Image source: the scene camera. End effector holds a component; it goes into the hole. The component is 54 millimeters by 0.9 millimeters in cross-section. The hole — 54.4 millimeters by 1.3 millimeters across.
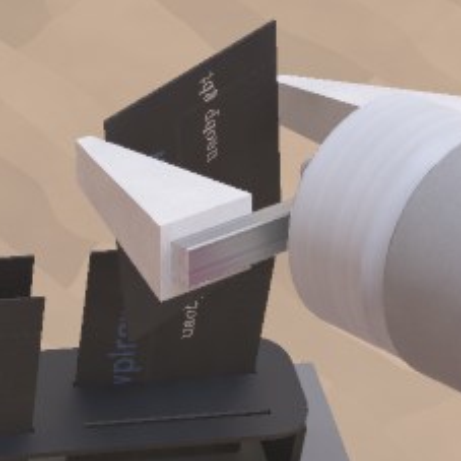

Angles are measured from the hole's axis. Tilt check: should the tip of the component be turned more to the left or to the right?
left
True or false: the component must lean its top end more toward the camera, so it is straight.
False
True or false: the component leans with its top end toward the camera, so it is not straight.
True
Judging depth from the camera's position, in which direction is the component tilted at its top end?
Toward the camera's position
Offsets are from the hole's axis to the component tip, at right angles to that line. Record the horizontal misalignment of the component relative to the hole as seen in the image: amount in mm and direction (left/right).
2.2 mm right
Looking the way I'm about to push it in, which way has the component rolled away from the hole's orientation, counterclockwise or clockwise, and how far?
Counterclockwise, 26°.
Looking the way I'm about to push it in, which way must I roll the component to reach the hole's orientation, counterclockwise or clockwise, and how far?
Clockwise, 26°.
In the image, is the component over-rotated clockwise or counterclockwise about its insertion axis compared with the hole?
counterclockwise
